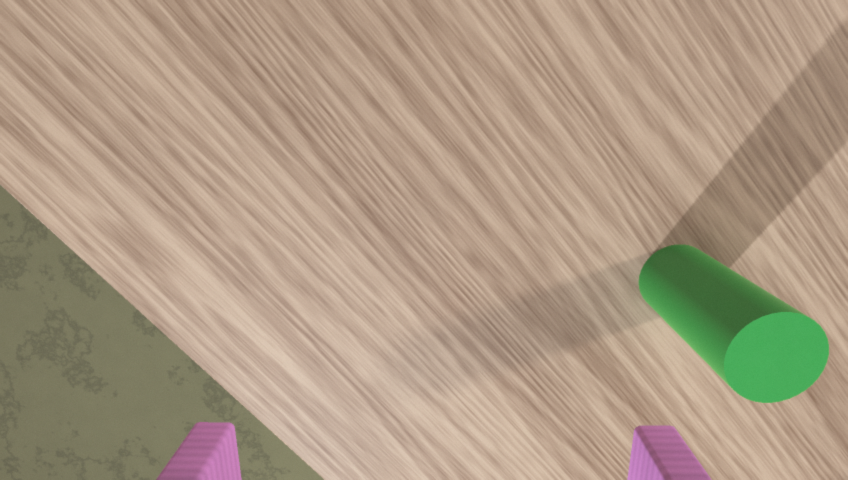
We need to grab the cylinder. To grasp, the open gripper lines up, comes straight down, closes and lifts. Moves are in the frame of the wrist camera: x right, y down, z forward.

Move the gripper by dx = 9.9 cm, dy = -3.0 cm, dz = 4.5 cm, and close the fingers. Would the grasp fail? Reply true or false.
false

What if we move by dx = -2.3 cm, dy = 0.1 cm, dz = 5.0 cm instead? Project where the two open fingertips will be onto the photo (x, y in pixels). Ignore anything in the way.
(224, 396) and (491, 398)

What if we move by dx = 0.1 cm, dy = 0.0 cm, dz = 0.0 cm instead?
(243, 462) and (631, 466)

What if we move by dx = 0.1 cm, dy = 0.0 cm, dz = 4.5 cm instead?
(296, 399) and (573, 401)

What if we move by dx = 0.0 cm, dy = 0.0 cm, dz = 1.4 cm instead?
(260, 438) and (605, 441)

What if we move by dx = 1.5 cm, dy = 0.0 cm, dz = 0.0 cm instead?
(306, 462) and (695, 466)

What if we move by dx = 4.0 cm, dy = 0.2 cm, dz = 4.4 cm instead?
(422, 405) and (701, 407)

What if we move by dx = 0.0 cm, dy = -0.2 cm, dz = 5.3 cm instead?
(298, 384) and (562, 385)

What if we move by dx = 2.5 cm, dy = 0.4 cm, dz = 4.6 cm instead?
(372, 412) and (648, 414)
